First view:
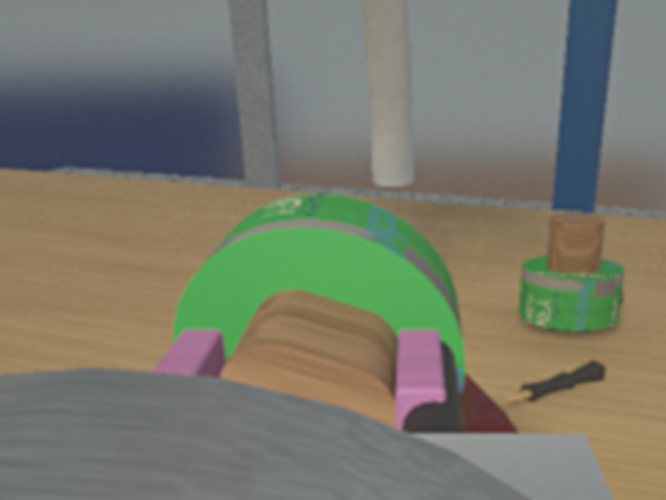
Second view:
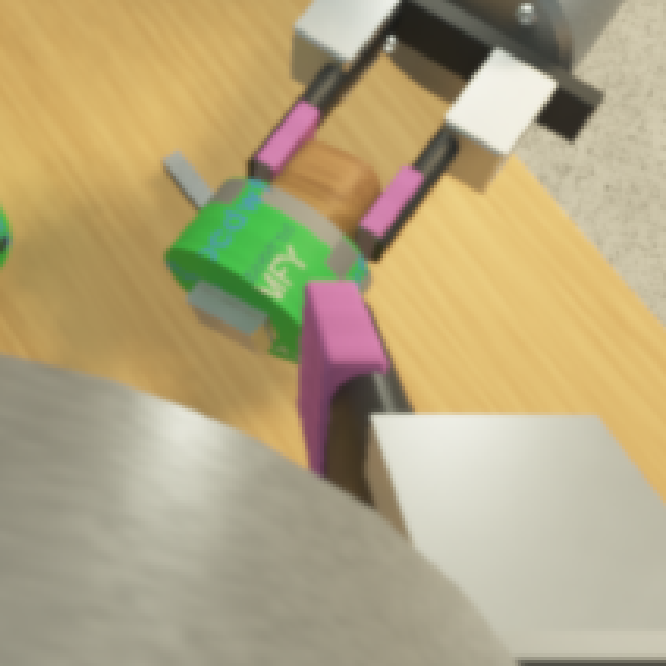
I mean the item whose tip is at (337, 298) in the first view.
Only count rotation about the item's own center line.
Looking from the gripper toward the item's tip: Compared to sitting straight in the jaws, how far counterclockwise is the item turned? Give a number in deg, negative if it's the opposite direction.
-19
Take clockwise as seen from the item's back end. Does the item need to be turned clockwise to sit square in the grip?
No
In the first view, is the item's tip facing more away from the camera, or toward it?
Away
